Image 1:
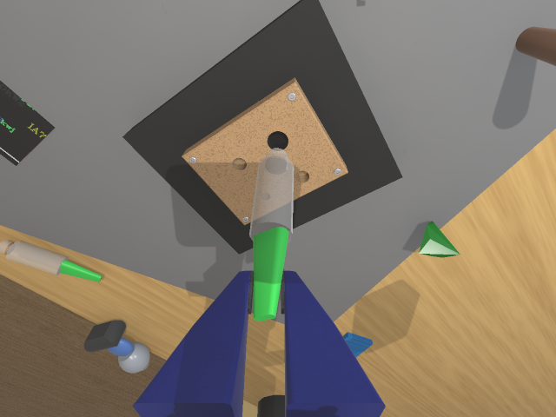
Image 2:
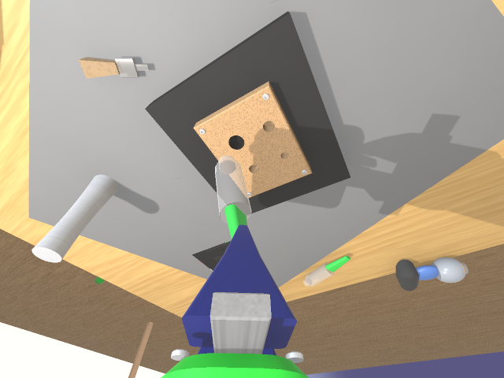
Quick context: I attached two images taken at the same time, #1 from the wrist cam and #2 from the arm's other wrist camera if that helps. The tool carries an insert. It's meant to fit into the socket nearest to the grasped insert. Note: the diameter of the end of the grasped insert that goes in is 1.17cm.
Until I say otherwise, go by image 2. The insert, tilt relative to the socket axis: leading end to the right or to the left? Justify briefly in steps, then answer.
Leading end at (226, 161)
50 mm back along its center line: (235, 210)
If it were straight, that would be at (215, 209)
The difference has a component of 19.6 px to the right
At about 1.76 px/mm, that's 19.6 / 1.76 = 11.1 mm
Its tail end leans asin(11.1 / 50) = 13° that way, so its leading end points to the left
Final answer: left
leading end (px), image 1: (277, 156)
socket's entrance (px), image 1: (277, 141)
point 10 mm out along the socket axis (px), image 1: (277, 148)
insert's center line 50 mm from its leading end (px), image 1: (271, 231)
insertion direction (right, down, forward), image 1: [0.03, -0.59, 0.81]
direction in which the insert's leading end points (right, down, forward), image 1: [0.04, -0.76, 0.65]
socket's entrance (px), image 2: (236, 142)
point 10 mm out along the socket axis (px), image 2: (235, 148)
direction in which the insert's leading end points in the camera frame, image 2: [-0.18, -0.66, 0.73]
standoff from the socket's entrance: 29.5 mm
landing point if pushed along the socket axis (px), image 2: (231, 141)
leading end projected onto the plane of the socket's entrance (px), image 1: (278, 134)
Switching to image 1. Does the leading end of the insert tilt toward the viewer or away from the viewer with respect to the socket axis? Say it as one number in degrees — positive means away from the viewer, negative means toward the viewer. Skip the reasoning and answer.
-13
